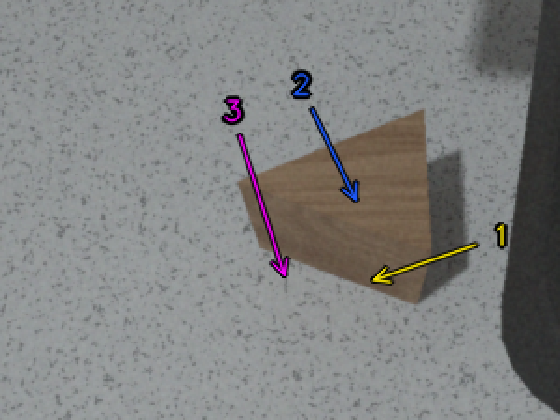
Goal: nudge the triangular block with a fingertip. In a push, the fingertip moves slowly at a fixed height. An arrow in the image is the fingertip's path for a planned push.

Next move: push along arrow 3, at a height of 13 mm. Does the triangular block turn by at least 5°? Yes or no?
Yes
